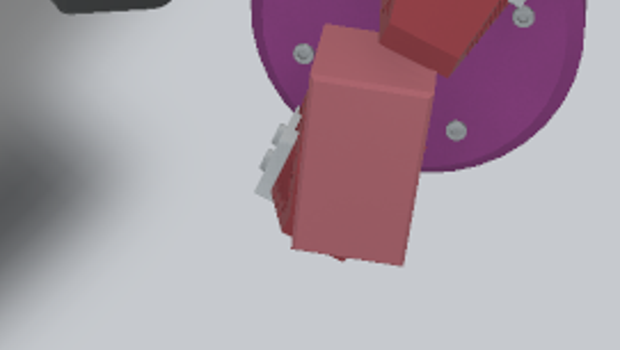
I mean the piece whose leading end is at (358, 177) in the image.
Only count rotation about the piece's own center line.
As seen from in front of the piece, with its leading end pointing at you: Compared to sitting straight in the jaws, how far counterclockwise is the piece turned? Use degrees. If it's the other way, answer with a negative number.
17

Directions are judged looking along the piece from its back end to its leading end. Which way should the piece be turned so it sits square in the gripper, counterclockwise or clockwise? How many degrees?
counterclockwise, 17°

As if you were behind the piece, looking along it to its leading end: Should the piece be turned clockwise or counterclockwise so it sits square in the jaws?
counterclockwise
